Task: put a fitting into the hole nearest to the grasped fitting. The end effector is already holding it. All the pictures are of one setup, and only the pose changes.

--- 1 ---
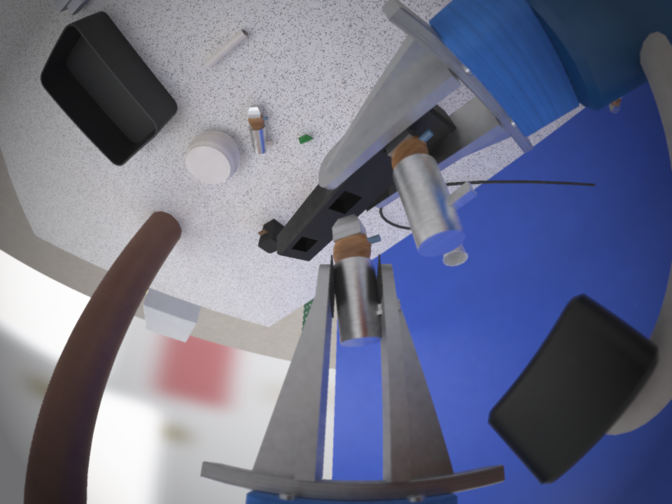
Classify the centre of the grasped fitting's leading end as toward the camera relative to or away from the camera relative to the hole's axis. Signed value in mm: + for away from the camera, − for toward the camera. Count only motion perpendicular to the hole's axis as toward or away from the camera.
-0.7
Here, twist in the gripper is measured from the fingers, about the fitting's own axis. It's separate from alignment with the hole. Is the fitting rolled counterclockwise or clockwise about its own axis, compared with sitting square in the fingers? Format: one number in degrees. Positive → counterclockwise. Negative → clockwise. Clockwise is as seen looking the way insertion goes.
+22.0
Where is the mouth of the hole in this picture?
(344, 203)
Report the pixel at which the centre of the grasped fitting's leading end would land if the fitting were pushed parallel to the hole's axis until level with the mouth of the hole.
(345, 202)
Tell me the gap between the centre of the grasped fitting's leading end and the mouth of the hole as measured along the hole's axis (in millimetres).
11.4 mm

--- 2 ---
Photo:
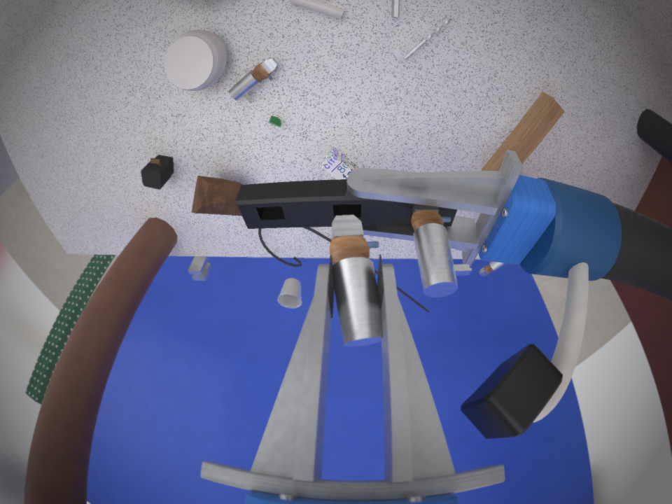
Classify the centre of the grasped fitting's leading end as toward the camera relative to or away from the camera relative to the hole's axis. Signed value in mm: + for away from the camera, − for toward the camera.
-13.0
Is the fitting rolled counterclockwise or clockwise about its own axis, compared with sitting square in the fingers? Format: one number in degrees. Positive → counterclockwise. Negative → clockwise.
-8.2
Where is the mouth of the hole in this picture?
(347, 211)
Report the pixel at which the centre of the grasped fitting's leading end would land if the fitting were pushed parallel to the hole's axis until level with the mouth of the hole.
(344, 194)
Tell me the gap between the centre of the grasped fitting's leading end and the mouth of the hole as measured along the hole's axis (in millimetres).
17.4 mm

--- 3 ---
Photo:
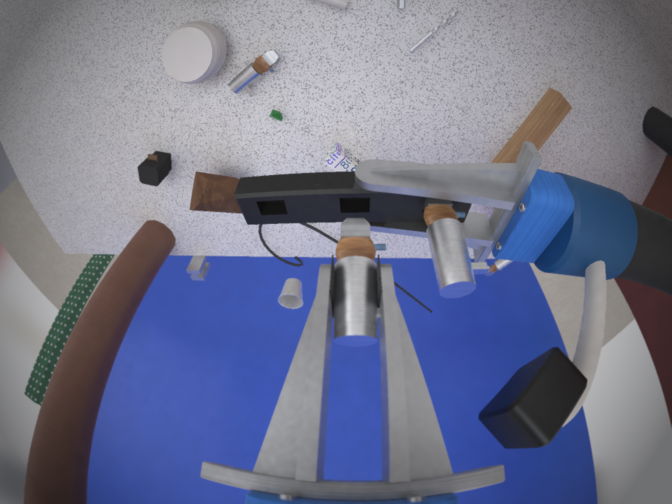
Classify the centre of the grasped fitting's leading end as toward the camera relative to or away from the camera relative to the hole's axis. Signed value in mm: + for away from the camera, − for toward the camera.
0.0
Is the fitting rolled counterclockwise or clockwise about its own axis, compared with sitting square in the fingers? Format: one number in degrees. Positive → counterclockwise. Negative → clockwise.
0.0
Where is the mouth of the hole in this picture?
(354, 205)
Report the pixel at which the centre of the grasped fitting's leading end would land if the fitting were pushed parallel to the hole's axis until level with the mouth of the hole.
(354, 205)
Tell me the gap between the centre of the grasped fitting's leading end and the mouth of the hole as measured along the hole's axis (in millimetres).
11.5 mm

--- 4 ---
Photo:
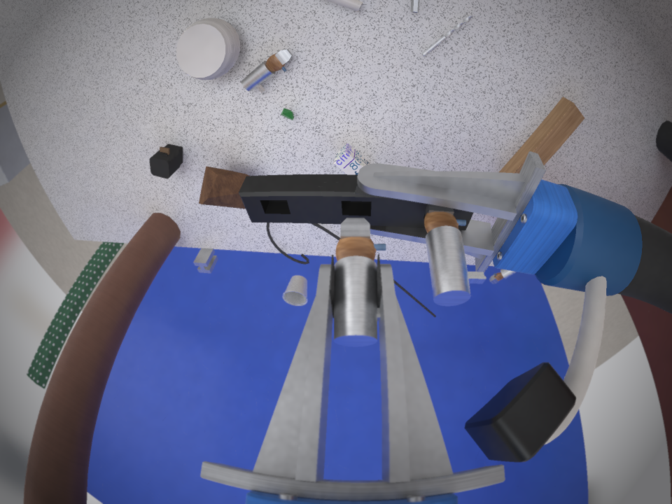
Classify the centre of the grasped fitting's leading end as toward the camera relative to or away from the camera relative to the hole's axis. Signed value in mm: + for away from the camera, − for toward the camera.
-2.4
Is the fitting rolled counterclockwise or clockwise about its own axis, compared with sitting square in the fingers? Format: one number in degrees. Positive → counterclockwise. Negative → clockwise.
0.0
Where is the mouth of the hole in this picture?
(356, 208)
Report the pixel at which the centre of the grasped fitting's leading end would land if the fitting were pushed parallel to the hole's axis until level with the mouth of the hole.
(356, 205)
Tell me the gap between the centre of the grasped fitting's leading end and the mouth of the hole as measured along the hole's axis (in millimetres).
11.5 mm
